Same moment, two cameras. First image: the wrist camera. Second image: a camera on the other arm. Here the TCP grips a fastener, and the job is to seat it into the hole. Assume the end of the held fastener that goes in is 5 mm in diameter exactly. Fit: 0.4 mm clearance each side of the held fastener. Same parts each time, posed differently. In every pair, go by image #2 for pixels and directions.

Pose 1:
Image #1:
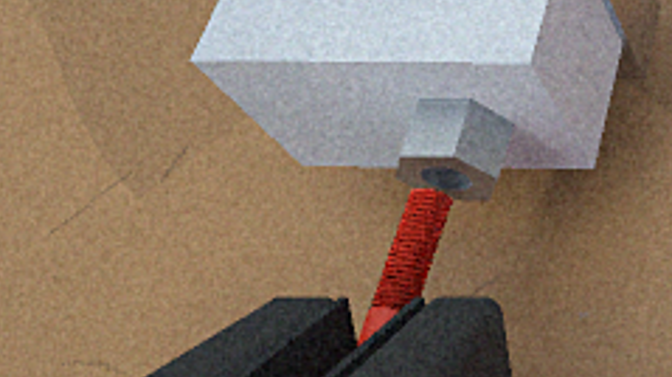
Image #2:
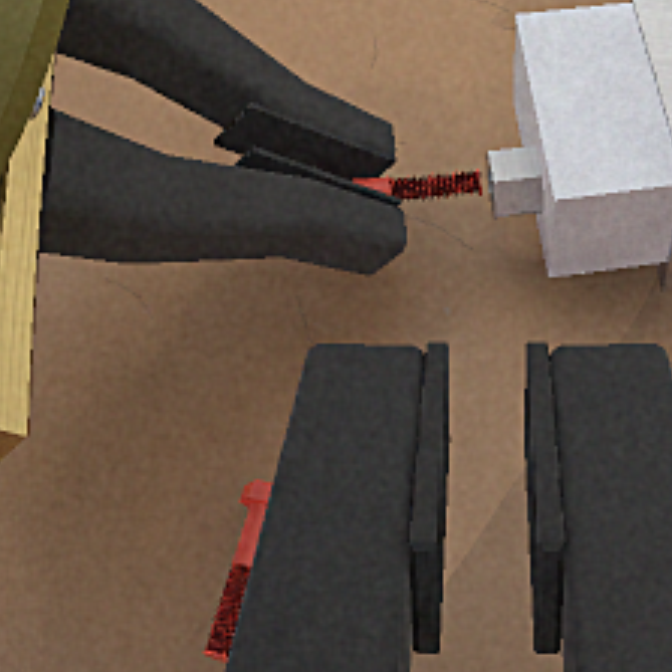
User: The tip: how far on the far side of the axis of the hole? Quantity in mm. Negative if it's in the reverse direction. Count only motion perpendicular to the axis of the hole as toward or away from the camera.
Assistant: 2.9
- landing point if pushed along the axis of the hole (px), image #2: (488, 181)
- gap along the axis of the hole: 1.4 mm

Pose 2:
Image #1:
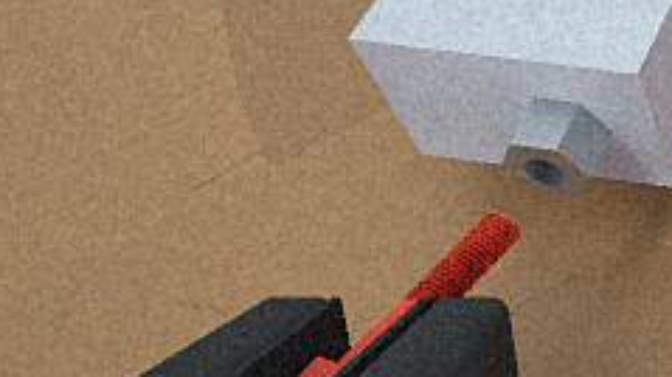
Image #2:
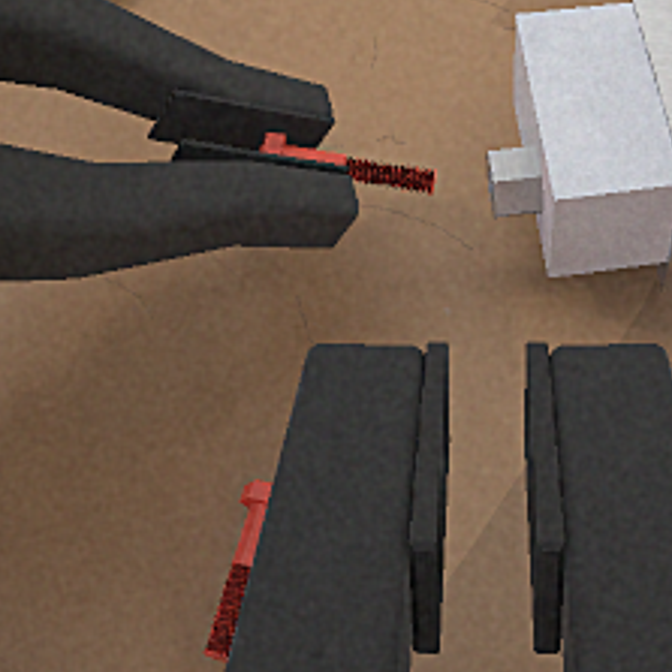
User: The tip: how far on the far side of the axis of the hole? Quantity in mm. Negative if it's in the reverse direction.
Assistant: -0.2
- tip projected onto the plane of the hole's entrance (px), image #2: (489, 176)
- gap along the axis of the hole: 9.5 mm

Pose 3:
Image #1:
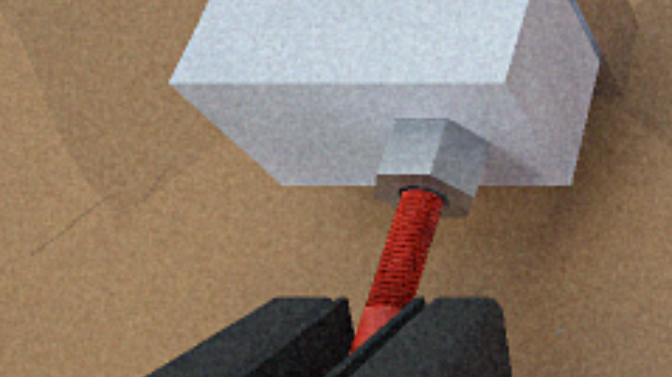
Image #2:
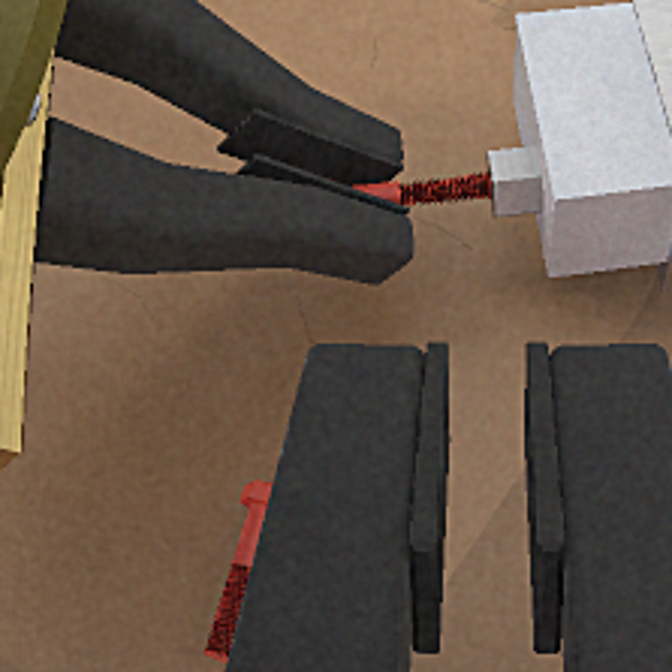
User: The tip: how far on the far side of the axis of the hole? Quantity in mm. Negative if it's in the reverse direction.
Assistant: 0.0
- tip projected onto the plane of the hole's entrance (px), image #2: (490, 185)
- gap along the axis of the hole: 0.1 mm

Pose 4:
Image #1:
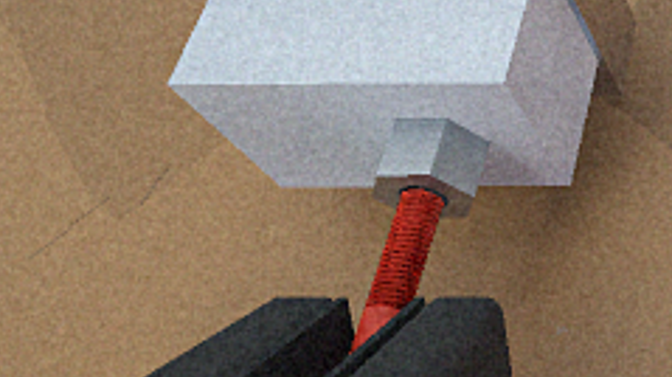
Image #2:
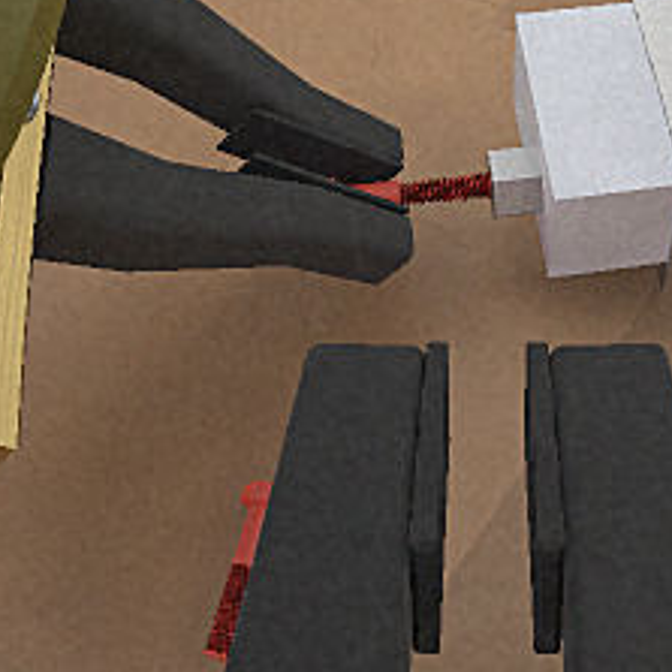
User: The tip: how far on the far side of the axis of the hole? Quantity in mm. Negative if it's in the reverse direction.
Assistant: -0.1
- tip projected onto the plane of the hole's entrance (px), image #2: (490, 185)
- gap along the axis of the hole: 0.2 mm

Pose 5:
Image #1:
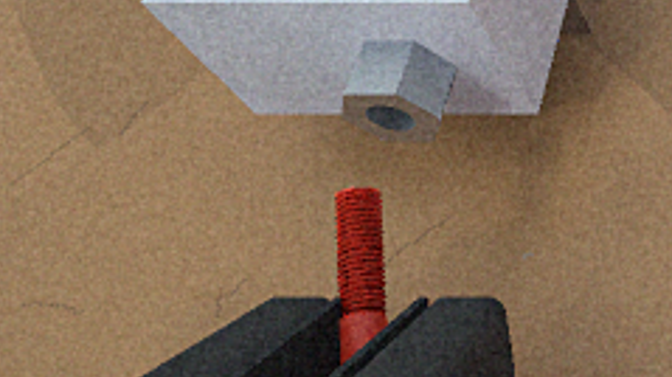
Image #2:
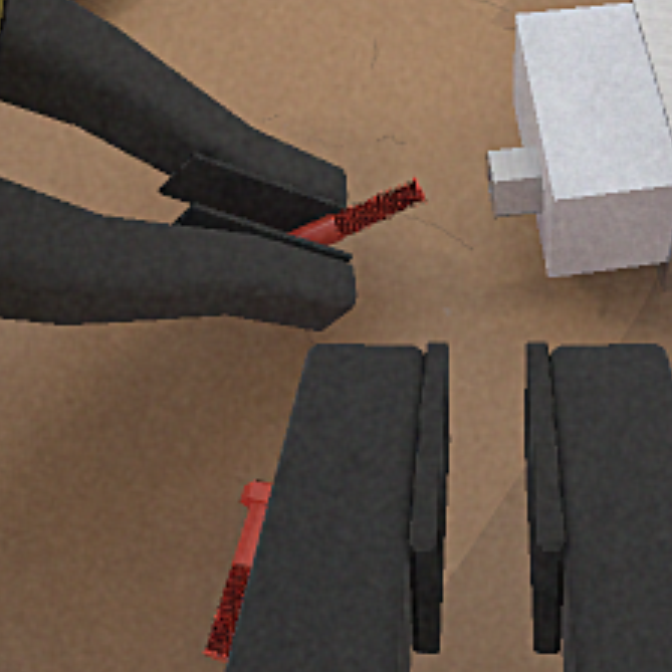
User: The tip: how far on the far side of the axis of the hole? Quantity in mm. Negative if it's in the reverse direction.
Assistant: -1.5
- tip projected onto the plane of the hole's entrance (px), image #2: (491, 181)
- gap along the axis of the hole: 11.9 mm

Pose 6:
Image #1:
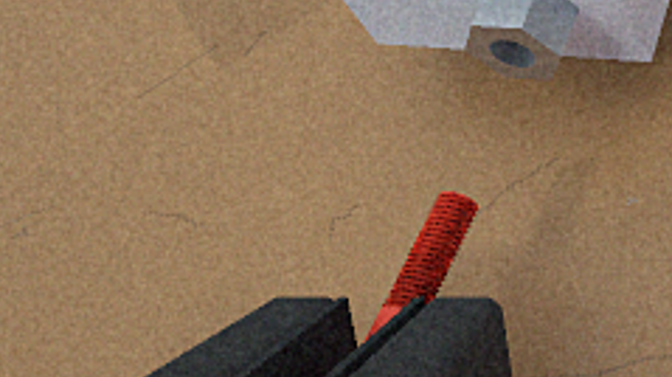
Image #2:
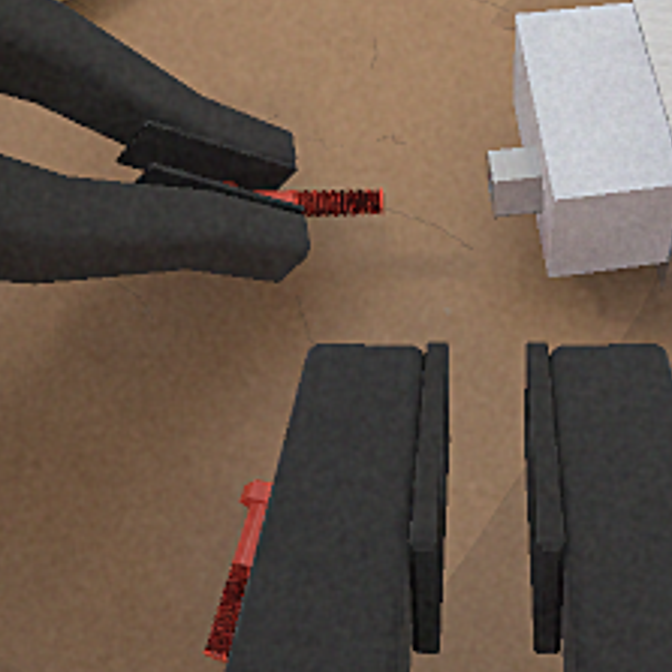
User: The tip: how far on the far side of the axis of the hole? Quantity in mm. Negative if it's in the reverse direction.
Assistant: 6.6
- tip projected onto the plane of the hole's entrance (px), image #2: (488, 189)
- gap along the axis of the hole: 18.5 mm
